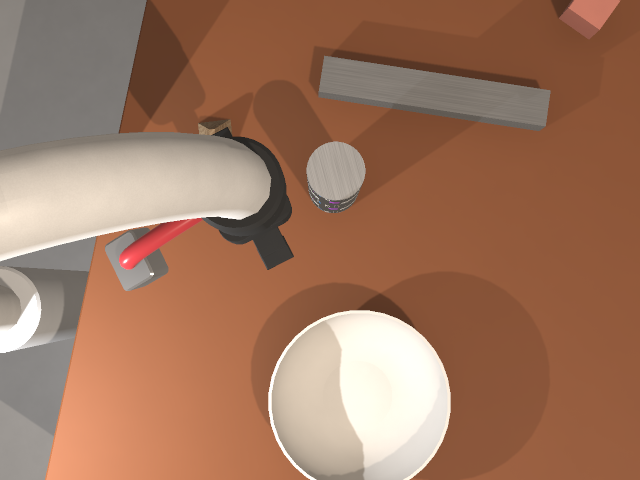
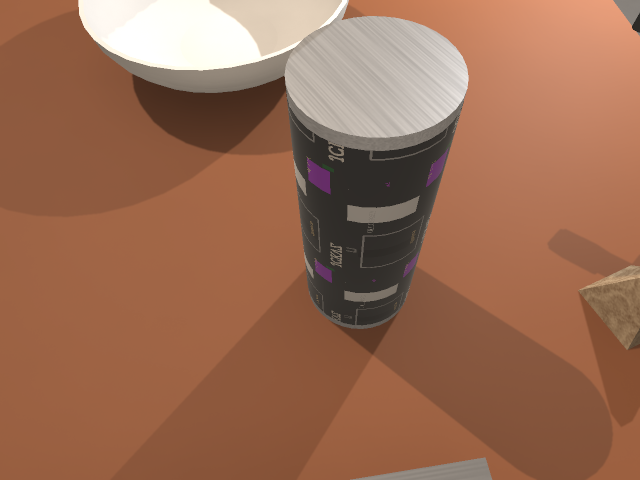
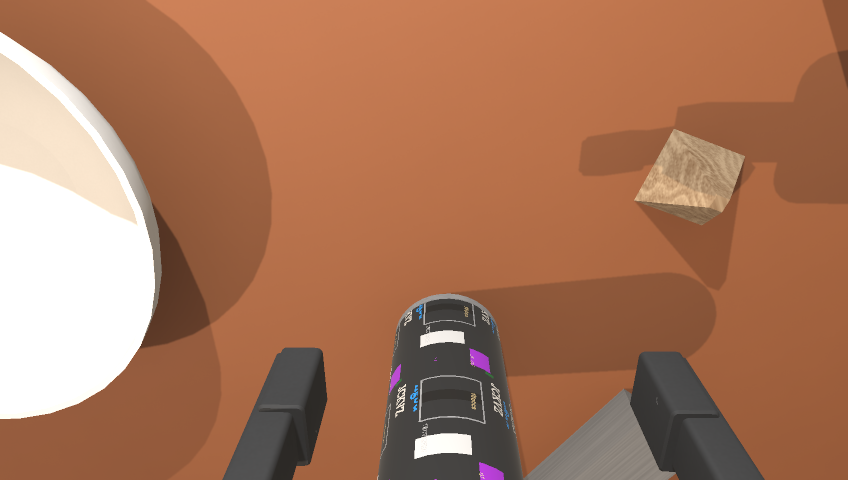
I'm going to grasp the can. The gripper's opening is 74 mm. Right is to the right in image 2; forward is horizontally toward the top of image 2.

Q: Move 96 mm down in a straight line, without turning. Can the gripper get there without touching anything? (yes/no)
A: yes
